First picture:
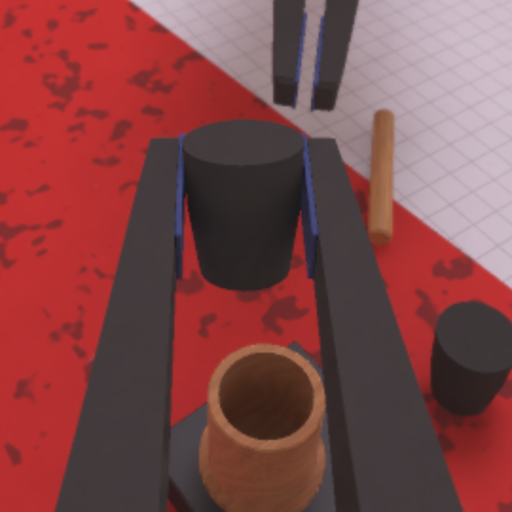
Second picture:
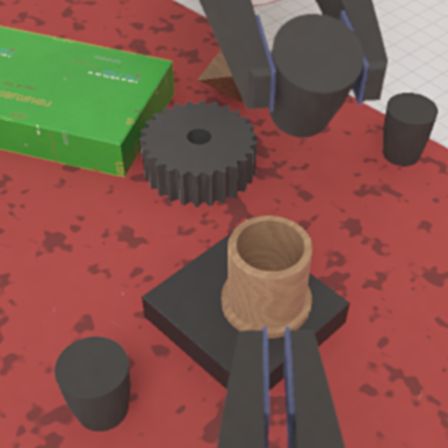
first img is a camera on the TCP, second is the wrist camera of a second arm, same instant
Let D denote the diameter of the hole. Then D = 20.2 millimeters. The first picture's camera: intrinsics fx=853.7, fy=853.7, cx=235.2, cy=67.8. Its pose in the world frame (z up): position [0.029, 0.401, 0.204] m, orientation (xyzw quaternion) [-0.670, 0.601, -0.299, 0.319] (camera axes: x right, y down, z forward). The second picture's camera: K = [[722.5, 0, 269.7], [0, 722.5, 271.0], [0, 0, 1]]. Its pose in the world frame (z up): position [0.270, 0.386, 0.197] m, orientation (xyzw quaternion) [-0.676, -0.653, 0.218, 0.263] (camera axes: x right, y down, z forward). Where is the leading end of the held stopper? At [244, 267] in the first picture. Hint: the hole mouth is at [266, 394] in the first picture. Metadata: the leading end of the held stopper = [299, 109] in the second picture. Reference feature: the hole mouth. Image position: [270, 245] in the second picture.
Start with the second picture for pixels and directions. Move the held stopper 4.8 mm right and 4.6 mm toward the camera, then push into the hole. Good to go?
Not yet. That move goes the wrong way. Tilt the held stopper's upper end 6° left and 20° away from the camera, pivoting on its bottom. Shift the held stopper 4.8 mm left and 4.6 mm toward the camera. Then slide it straight in.
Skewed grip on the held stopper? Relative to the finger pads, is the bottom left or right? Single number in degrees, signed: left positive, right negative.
2
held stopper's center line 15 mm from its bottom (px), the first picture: [243, 188]
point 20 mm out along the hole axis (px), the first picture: [270, 338]
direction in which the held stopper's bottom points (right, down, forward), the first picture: [0.02, 0.96, 0.29]
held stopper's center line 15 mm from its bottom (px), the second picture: [311, 75]
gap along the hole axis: 46.0 mm
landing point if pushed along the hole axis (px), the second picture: [287, 235]
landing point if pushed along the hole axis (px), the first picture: [239, 409]
